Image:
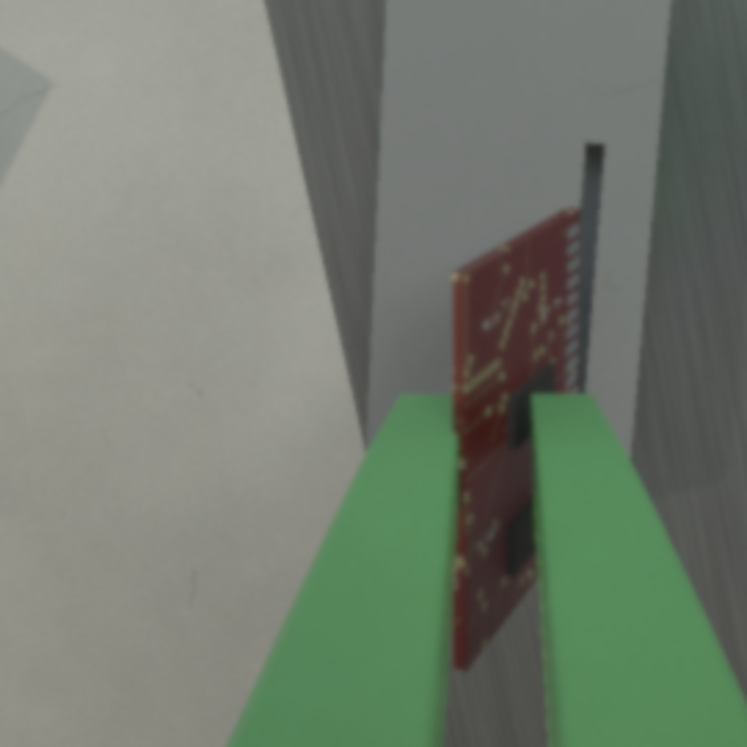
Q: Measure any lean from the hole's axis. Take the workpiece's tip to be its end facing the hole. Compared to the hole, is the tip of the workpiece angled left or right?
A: Right.

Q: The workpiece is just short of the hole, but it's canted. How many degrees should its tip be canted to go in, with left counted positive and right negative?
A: +16°

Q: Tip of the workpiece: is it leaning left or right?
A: Right.

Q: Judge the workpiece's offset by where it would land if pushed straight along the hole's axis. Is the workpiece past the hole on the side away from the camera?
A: Yes

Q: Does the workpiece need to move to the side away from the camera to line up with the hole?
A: No

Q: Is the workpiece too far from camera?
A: Yes

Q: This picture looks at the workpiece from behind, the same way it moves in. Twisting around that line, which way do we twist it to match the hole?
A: Clockwise.
